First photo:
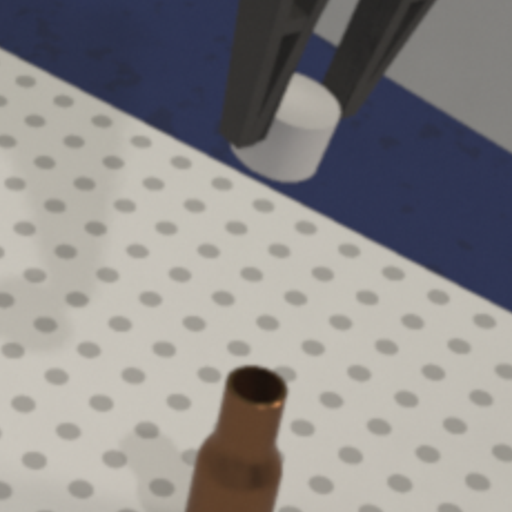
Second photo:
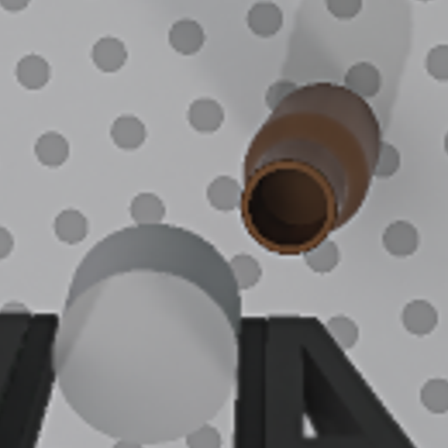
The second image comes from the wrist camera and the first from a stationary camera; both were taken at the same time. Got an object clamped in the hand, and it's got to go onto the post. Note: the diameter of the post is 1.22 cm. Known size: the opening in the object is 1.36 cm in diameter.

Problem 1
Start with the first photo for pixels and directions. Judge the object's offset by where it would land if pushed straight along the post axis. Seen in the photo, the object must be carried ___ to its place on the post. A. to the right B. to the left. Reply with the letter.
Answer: A
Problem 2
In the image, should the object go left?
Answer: No
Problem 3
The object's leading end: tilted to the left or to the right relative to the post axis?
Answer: Left
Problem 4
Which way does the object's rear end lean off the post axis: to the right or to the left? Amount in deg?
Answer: Right, 9.6°
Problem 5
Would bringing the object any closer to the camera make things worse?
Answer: Yes
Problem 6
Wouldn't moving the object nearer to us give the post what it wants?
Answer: No
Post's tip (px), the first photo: (257, 385)
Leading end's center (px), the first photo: (273, 152)
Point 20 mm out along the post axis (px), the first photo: (274, 306)
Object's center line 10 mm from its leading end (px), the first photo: (292, 109)
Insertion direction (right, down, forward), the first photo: [-0.08, 0.80, 0.59]
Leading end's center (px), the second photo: (154, 304)
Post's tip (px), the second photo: (288, 207)
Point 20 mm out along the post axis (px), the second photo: (268, 245)
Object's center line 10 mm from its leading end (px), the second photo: (147, 347)
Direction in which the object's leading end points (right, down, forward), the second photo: [0.01, -0.20, 0.98]
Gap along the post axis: 57 mm
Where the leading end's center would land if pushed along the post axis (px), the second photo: (239, 182)
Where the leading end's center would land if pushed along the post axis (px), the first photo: (223, 388)
